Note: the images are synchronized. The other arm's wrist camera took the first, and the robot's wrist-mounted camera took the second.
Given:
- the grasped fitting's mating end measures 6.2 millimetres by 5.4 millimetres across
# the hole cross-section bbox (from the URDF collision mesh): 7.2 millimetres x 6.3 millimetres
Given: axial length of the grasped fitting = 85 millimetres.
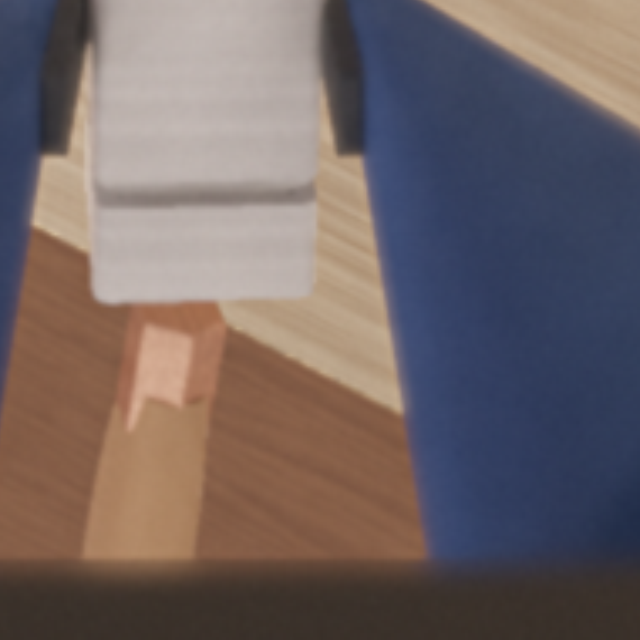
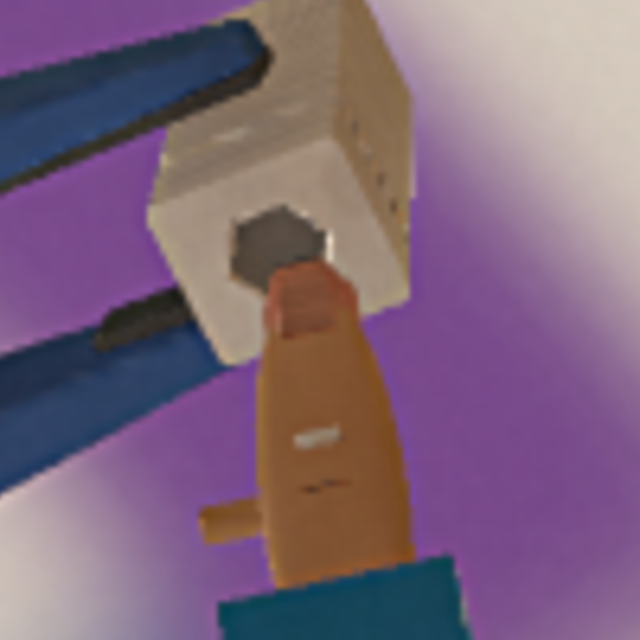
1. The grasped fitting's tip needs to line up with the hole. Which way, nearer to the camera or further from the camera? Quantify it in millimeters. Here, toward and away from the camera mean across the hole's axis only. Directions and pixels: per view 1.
2.1 mm nearer
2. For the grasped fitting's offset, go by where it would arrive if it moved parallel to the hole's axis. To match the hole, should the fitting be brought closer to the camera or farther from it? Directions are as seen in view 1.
Closer
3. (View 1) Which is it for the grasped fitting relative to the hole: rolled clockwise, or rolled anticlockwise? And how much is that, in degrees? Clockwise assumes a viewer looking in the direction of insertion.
11° clockwise
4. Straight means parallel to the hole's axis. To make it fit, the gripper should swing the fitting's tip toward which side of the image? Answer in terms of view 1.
Left
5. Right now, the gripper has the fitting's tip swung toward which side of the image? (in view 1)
Right
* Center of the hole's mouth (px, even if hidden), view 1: [196, 236]
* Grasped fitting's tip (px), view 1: [180, 307]
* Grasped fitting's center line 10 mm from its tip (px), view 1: [158, 434]
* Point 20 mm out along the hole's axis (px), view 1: [191, 509]
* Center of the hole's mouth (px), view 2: [278, 254]
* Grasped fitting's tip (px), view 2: [308, 296]
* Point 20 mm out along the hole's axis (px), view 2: [259, 403]
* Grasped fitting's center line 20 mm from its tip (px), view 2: [332, 482]
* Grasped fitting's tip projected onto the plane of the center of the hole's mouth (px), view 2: [312, 252]
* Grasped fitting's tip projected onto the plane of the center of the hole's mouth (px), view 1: [181, 218]
